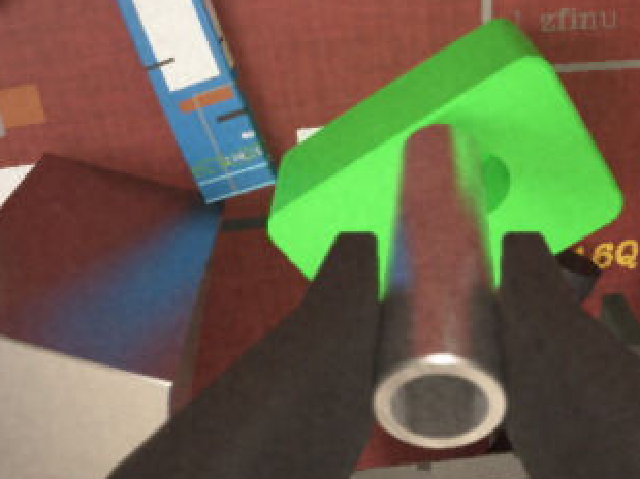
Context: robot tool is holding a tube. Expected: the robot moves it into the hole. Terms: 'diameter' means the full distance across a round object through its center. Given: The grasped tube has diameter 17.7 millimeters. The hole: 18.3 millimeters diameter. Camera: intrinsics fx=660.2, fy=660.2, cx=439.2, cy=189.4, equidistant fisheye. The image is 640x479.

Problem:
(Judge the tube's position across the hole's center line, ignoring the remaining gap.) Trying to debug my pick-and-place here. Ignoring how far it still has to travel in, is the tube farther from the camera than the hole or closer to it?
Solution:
Closer
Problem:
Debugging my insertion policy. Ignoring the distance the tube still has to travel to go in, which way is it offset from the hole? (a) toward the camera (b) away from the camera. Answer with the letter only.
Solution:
a
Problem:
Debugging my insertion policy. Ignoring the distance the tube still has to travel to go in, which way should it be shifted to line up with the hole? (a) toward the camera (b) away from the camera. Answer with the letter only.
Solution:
b
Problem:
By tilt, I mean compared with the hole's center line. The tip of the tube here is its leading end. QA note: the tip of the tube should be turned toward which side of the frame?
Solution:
Left
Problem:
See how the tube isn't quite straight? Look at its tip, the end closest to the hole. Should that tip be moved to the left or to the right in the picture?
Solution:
Left
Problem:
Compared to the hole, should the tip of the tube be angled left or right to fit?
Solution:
Left.
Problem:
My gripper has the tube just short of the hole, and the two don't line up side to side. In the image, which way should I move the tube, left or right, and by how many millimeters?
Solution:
Right, 5.4 mm
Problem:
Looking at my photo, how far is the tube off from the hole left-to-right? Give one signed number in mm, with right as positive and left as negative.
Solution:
-5.4 mm
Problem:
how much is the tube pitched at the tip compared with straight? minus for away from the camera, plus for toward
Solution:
-2°
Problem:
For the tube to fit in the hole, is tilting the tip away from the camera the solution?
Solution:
No
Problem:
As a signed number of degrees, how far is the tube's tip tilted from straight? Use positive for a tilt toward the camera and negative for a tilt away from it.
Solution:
-2°
